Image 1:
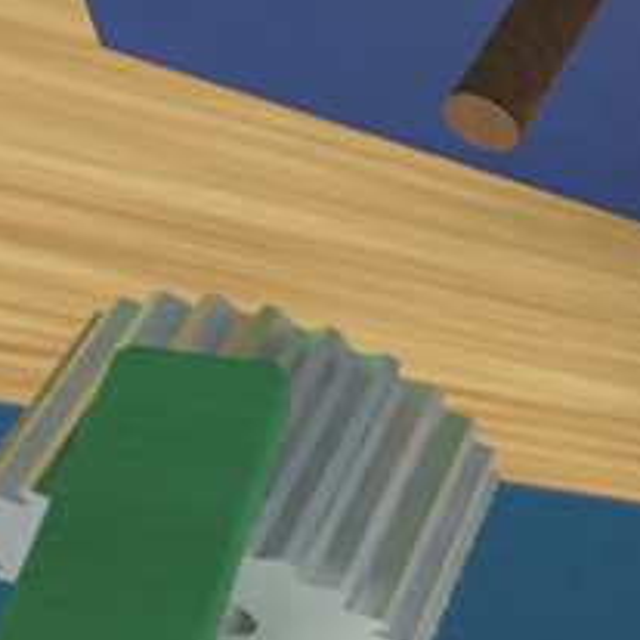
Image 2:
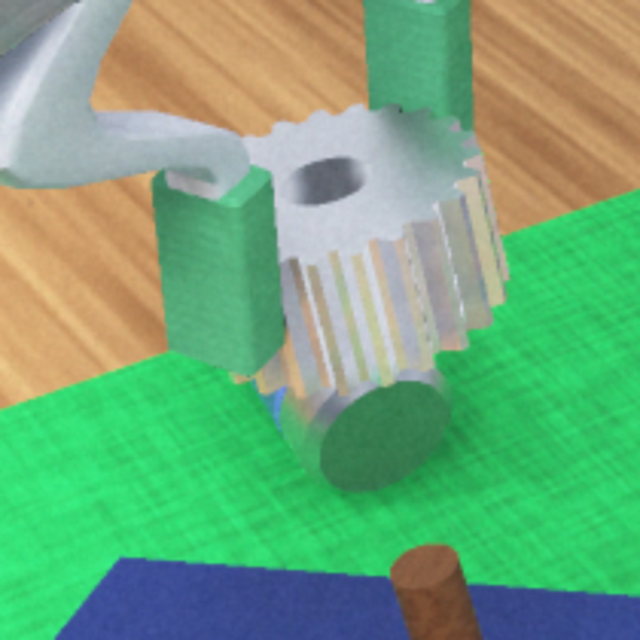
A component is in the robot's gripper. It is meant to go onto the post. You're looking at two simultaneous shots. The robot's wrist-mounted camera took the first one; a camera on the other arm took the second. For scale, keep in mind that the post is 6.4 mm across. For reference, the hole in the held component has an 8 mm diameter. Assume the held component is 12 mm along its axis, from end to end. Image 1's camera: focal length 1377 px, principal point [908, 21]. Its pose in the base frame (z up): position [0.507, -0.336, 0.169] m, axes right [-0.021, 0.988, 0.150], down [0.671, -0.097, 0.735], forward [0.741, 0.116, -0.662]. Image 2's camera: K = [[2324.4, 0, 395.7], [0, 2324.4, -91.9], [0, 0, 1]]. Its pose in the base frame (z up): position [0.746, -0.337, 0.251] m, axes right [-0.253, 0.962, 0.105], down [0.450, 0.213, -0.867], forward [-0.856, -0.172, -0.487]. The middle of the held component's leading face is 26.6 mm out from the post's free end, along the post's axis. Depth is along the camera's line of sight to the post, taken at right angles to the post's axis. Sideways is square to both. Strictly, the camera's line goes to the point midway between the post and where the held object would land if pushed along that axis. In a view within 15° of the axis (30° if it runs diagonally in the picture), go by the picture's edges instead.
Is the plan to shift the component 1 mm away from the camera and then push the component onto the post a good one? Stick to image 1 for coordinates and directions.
Not yet. Swing the component's back end 4° left, pivoting on its leading end. Then make that move, and push it straight on.
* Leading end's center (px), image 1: [296, 413]
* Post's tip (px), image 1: [481, 123]
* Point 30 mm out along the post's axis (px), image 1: [263, 467]
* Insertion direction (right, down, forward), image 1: [0.24, -0.67, 0.70]
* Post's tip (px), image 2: [424, 565]
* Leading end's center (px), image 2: [356, 305]
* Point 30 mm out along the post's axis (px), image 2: [336, 279]
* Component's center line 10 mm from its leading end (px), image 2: [331, 205]
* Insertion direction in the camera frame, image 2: [0.25, 0.91, 0.33]
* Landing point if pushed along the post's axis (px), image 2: [433, 557]
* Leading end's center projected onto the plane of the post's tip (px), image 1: [485, 115]

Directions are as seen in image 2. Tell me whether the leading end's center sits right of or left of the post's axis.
Right

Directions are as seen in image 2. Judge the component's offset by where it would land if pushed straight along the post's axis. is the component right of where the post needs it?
yes
